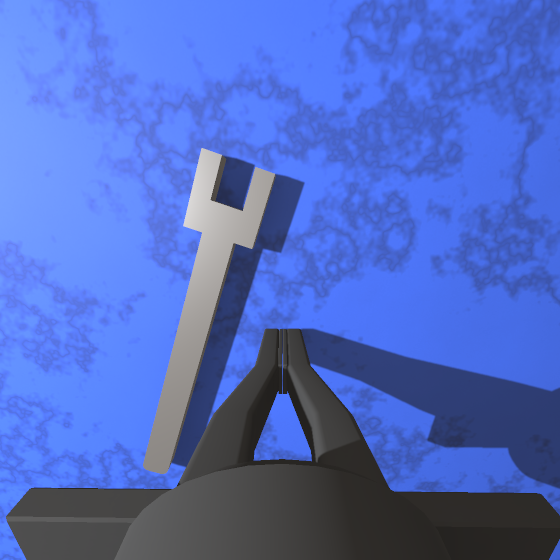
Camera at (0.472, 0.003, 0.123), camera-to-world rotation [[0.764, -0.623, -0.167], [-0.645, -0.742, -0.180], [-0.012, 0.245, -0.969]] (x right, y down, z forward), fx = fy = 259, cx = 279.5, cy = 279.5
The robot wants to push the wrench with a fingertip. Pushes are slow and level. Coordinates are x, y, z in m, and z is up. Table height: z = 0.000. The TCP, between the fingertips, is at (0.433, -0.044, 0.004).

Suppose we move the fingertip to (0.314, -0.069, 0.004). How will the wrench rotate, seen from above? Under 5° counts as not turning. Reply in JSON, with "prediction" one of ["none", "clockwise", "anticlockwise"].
{"prediction": "none"}
